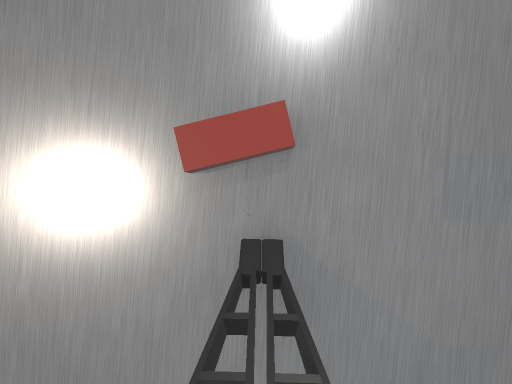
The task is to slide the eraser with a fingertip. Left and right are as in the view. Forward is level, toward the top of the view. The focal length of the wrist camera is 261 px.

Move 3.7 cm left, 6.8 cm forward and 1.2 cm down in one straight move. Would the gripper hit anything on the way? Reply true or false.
true

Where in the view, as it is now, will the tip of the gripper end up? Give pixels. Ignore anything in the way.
(197, 121)

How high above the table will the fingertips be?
-0.6 cm
